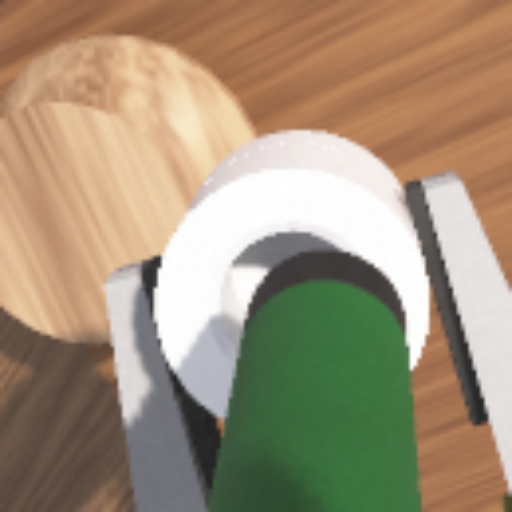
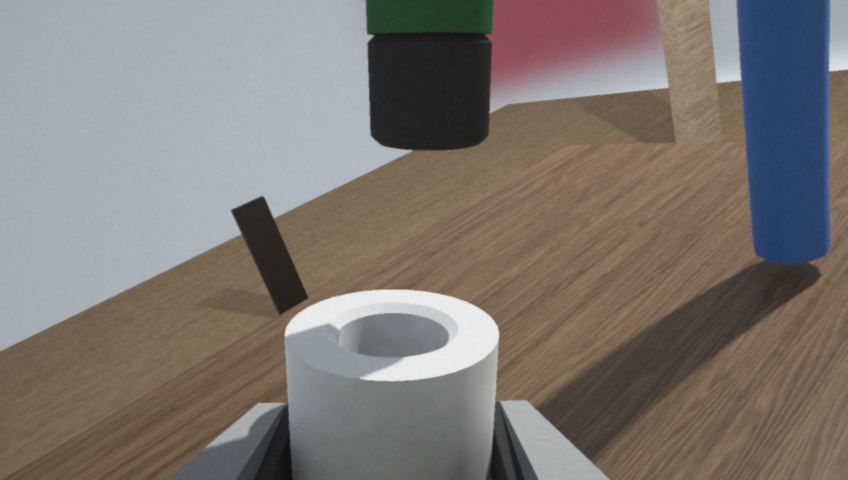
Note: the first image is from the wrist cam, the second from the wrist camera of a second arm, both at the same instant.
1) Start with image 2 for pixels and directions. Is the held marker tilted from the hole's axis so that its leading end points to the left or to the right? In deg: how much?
Right, 1 degree
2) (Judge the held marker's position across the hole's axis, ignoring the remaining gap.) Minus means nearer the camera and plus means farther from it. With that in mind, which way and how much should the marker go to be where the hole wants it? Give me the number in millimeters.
-2 mm
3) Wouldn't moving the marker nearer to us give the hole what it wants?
Yes
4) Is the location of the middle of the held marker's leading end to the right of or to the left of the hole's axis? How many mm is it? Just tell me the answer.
Right, 5 mm
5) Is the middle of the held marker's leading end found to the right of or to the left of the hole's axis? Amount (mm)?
Right, 5 mm
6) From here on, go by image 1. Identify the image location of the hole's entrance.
[292, 305]
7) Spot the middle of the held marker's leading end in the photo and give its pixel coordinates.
[326, 325]
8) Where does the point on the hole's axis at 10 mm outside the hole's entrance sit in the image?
[289, 323]
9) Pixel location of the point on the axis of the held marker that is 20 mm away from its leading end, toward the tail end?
[322, 386]
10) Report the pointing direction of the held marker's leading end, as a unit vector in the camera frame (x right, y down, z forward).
[0.01, -0.30, 0.96]
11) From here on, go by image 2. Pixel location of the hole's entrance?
[393, 326]
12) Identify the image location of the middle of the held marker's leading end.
[429, 141]
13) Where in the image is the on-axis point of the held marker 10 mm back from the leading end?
[429, 61]
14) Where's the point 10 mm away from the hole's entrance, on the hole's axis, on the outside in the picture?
[393, 258]
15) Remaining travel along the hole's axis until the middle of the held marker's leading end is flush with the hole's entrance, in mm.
26 mm
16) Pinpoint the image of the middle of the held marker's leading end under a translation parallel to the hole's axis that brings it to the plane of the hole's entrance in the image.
[425, 322]
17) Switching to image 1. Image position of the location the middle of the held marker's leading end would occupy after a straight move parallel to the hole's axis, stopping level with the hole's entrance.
[329, 279]
